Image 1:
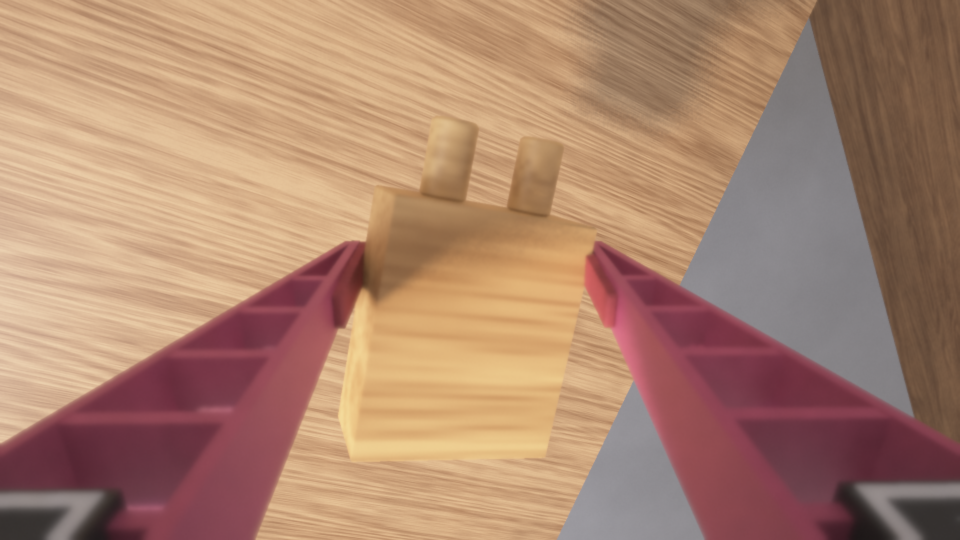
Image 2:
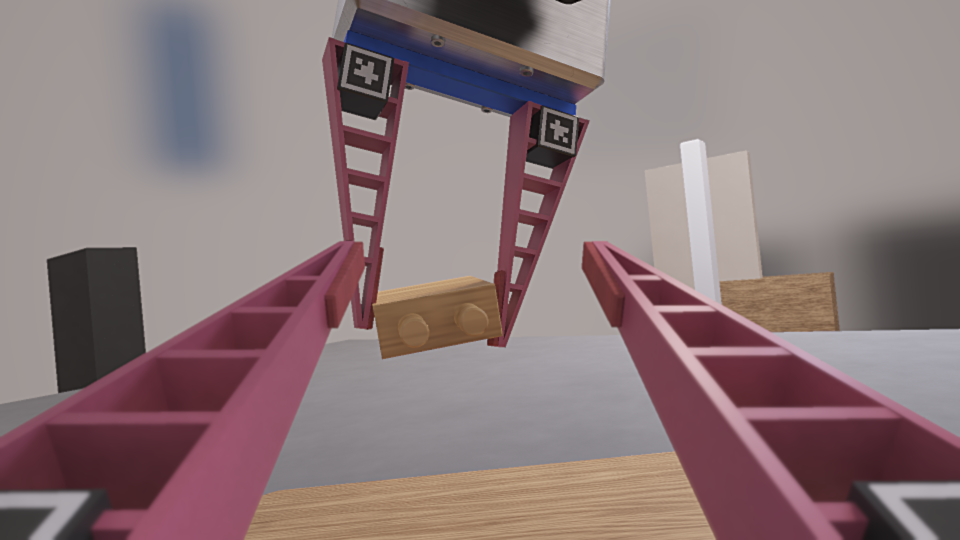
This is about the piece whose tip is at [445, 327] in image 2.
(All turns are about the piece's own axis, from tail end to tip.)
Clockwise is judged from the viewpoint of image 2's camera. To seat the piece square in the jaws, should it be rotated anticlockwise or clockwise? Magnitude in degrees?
clockwise, 20°
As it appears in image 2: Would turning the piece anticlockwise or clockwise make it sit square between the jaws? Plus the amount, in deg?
clockwise, 20°
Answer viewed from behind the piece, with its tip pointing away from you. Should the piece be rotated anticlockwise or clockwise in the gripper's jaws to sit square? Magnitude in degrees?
anticlockwise, 20°
